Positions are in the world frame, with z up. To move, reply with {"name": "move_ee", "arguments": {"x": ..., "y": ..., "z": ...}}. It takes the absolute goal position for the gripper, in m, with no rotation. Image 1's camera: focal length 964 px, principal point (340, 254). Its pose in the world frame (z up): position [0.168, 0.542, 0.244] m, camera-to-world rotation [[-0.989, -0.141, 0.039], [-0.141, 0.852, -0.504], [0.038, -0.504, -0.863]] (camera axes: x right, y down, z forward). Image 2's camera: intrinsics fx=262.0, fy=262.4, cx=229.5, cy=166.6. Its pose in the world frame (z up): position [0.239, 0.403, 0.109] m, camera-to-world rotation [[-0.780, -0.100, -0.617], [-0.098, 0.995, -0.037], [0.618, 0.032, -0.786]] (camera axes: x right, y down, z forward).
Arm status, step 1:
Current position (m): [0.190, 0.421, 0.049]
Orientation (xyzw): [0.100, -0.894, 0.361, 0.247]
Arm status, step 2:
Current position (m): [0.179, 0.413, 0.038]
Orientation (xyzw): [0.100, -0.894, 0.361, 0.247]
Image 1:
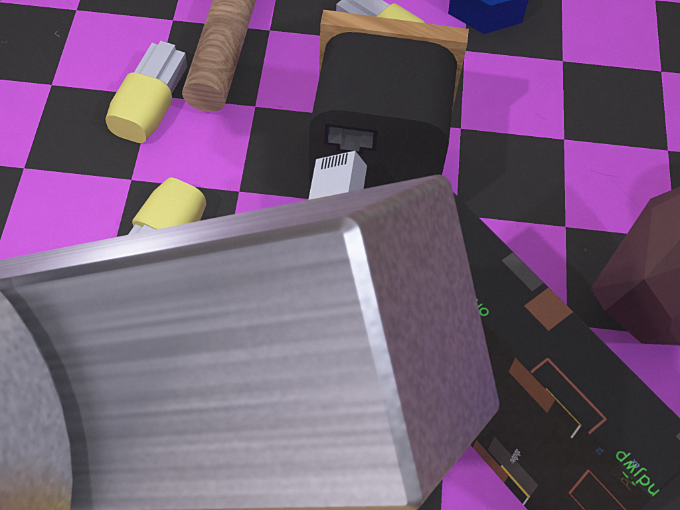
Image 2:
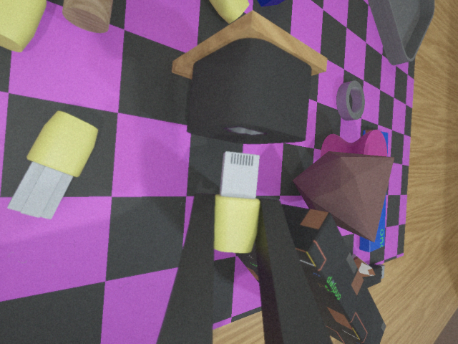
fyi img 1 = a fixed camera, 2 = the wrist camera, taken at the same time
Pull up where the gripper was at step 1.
[0.190, 0.421, 0.049]
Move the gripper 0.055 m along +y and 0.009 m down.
{"name": "move_ee", "arguments": {"x": 0.179, "y": 0.468, "z": 0.029}}
